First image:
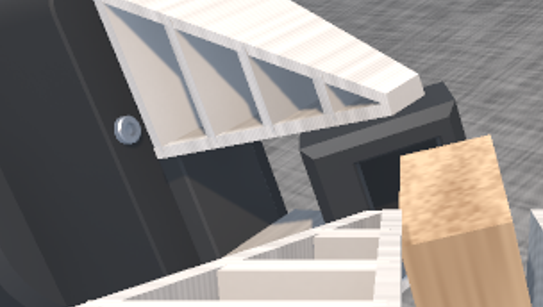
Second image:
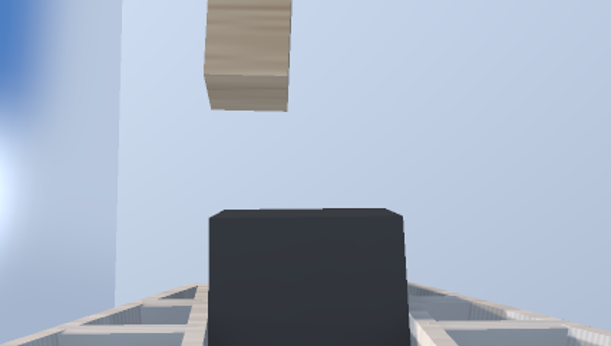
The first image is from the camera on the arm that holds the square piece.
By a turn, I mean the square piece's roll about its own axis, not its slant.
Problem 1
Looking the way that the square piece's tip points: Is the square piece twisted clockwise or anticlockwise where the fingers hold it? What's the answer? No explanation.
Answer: Anticlockwise
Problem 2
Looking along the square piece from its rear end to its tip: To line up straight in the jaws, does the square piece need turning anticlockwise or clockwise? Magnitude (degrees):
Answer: 14° clockwise
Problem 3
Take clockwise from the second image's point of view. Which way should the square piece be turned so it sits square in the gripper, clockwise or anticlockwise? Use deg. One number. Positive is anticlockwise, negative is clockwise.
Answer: 14
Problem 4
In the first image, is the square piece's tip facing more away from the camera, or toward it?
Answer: Away
